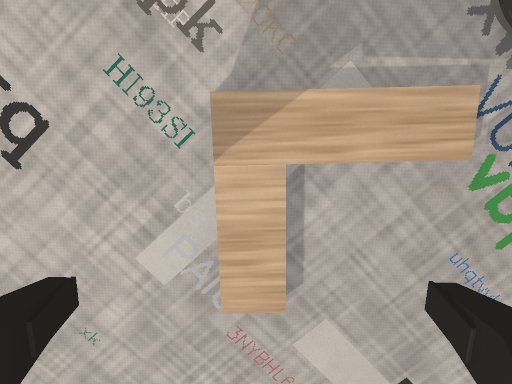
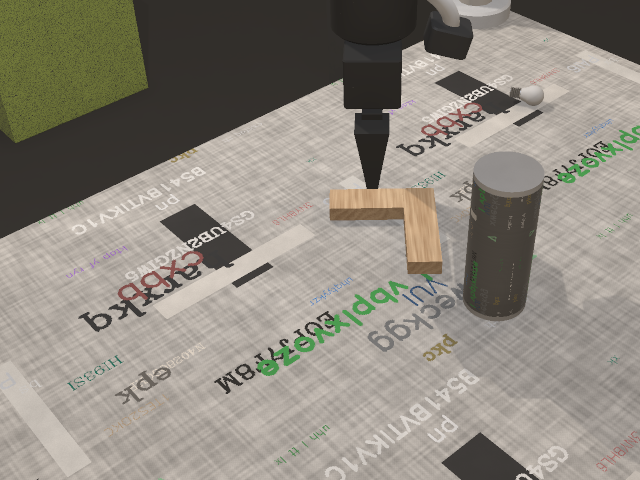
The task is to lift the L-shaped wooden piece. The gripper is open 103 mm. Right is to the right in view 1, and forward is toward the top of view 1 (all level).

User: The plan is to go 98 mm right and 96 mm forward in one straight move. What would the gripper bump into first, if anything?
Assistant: The can
